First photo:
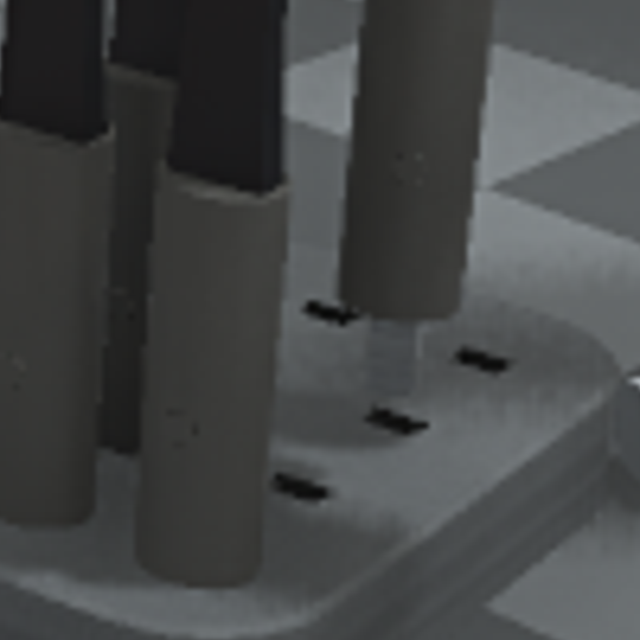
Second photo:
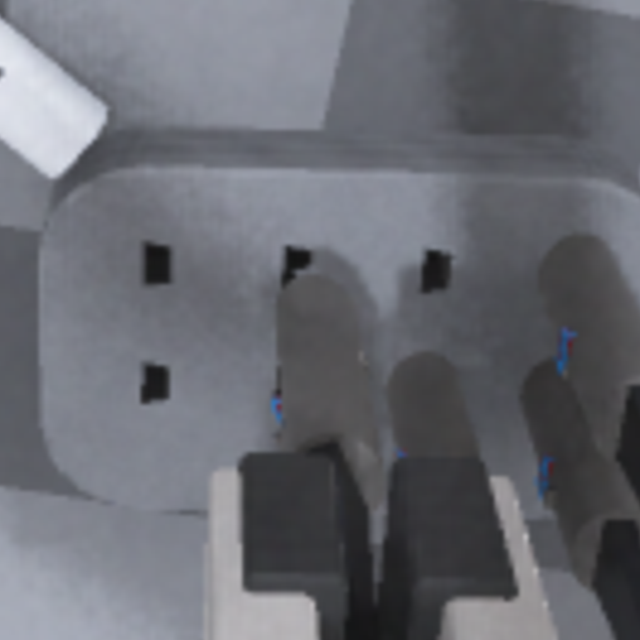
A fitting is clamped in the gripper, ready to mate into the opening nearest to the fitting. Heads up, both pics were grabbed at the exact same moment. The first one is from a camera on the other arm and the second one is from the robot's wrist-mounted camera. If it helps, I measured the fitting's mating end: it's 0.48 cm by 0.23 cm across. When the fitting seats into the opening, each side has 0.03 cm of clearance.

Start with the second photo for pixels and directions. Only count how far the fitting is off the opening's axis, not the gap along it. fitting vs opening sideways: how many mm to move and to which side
1.5 mm, left
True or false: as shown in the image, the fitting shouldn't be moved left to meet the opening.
False
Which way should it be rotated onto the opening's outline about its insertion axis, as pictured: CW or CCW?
CW
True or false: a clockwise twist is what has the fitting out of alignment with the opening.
False
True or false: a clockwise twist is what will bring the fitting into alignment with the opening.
True
